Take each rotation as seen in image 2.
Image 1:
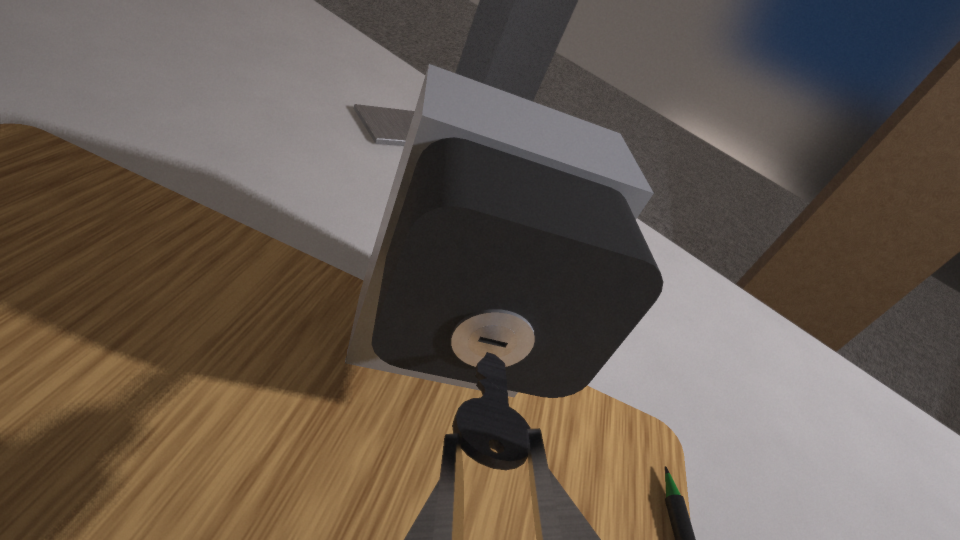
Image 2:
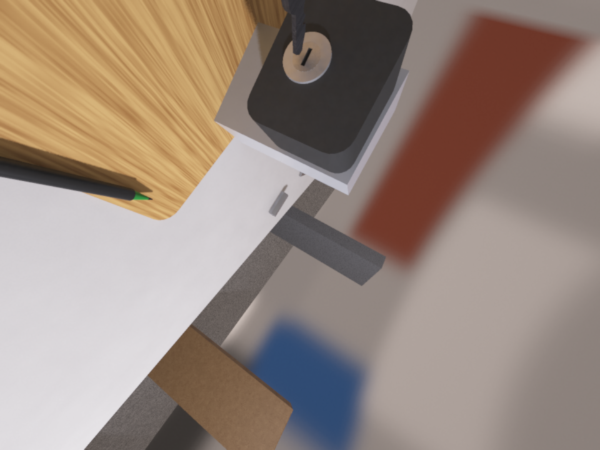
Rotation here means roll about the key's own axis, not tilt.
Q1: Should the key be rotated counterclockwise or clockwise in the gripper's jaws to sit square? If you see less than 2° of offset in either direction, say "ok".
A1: Counterclockwise

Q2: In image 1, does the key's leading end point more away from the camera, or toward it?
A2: Away

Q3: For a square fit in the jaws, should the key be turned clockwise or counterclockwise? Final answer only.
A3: Counterclockwise
